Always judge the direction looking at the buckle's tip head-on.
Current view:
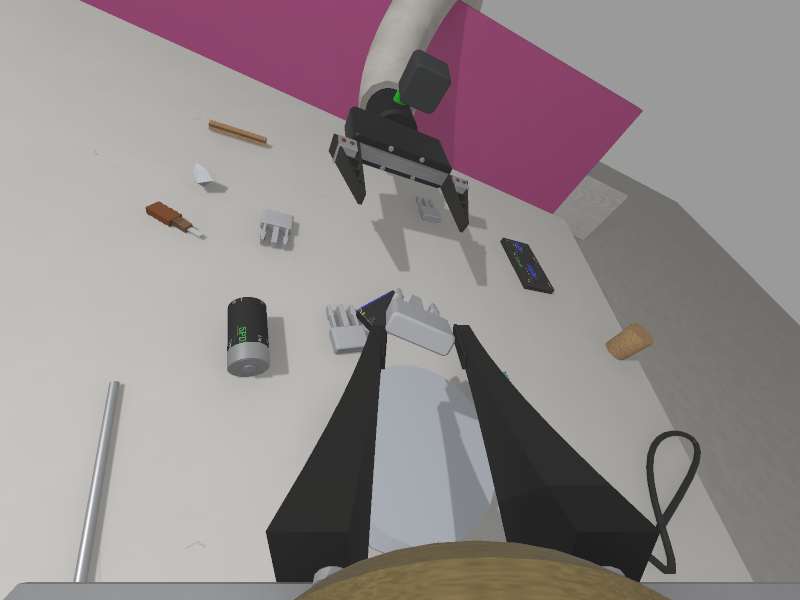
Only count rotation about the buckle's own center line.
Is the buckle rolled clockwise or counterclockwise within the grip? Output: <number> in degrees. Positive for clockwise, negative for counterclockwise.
-25

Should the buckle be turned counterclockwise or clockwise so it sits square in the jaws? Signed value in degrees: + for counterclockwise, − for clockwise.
-25
